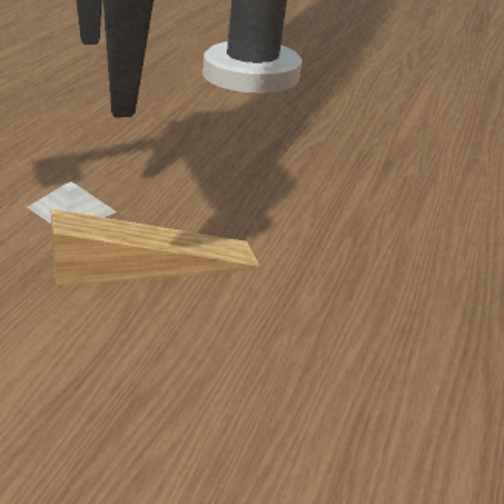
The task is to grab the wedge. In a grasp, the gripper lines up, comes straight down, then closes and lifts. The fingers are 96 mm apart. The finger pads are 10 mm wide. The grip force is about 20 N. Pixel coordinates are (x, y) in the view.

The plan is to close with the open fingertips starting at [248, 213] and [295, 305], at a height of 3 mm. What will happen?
The fingers miss it, and close on air.
